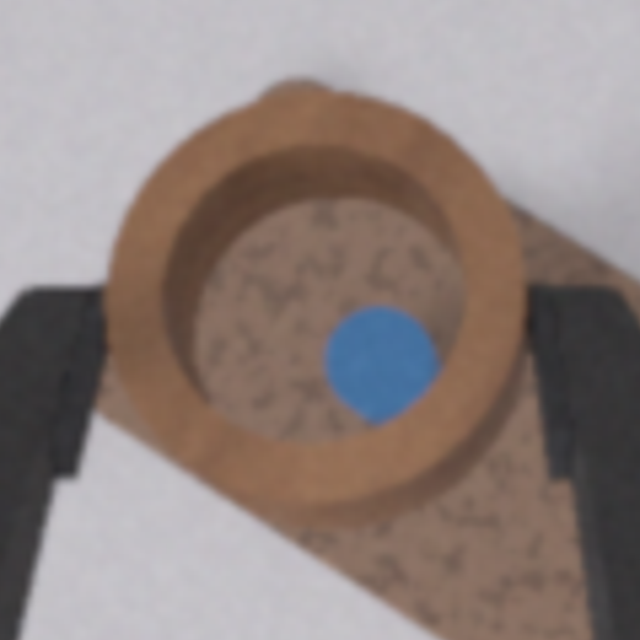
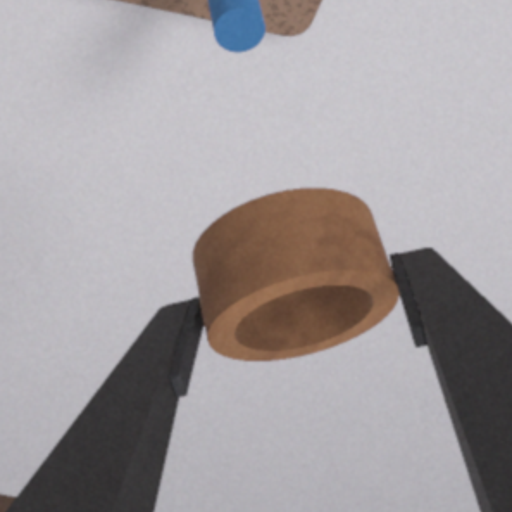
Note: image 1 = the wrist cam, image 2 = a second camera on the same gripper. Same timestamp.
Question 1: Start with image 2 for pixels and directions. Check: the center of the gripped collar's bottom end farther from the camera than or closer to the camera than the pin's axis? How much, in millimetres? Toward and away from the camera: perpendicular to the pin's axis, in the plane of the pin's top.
2 mm closer
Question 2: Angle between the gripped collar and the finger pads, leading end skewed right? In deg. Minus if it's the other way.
-5
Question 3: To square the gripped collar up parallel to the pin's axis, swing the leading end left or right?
right
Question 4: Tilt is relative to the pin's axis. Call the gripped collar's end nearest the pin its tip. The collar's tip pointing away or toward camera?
toward
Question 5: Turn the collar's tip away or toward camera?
away
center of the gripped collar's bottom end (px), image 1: [334, 334]
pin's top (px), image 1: [379, 361]
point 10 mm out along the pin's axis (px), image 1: [374, 355]
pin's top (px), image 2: [239, 31]
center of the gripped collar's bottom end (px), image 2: [283, 241]
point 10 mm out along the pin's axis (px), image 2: [245, 56]
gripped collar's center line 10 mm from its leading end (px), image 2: [296, 289]
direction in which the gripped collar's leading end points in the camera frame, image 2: [-0.24, -0.83, 0.50]
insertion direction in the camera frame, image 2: [-0.18, -0.77, 0.61]
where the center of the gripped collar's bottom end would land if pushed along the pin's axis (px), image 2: [237, 23]
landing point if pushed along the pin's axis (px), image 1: [379, 380]
